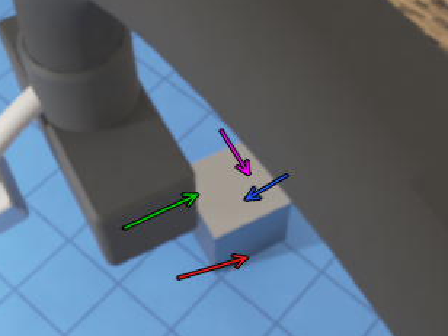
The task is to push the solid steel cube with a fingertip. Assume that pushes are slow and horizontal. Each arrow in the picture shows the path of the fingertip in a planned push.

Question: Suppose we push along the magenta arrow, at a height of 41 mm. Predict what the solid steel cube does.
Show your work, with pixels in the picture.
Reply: The push goes from (221, 130) to (248, 173).
In the picture, it goes mostly down.
The center of mass is at (232, 206). Projected to the push's height, it's at (232, 200).
The push's line passes right of the center of mass.
Pushing down, right of the center of mass, turns it clockwise.
Answer: It slides, and turns clockwise by about 20° (seen from above).
